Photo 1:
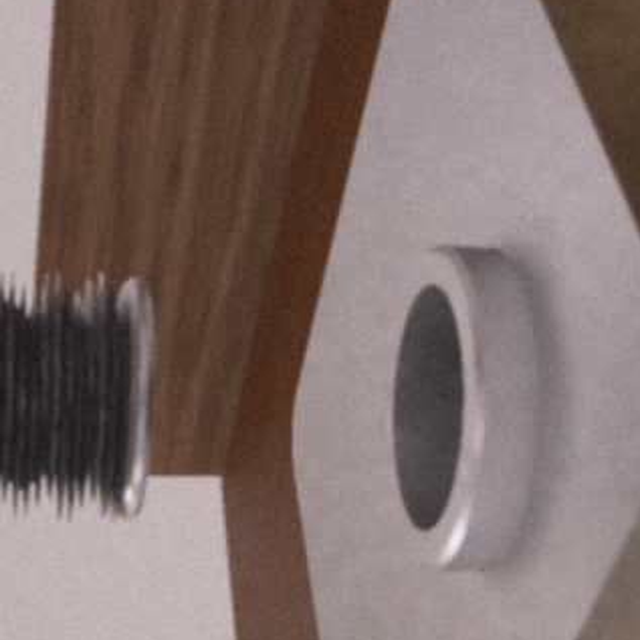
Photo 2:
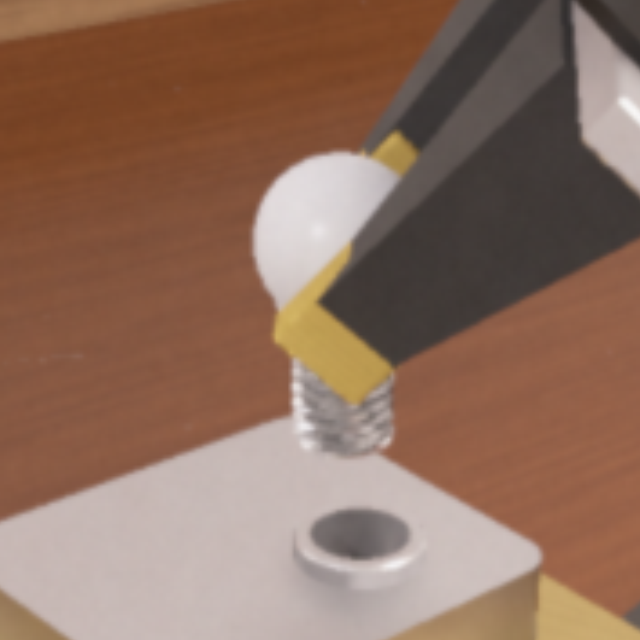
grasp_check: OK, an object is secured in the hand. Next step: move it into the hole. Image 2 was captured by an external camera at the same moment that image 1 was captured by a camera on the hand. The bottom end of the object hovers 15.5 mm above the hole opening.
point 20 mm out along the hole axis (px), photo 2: [361, 409]
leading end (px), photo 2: [343, 437]
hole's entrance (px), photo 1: [425, 407]
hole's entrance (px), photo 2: [360, 533]
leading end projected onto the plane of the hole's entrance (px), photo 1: [413, 407]
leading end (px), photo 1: [141, 399]
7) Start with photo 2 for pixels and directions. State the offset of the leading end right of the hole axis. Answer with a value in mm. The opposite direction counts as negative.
-2.5
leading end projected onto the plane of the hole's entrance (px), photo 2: [343, 532]
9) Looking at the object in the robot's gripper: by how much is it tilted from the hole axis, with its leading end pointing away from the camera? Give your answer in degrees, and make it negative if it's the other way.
0
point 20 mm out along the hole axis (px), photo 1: [56, 396]
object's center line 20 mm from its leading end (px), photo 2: [343, 305]
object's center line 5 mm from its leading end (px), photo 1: [43, 396]
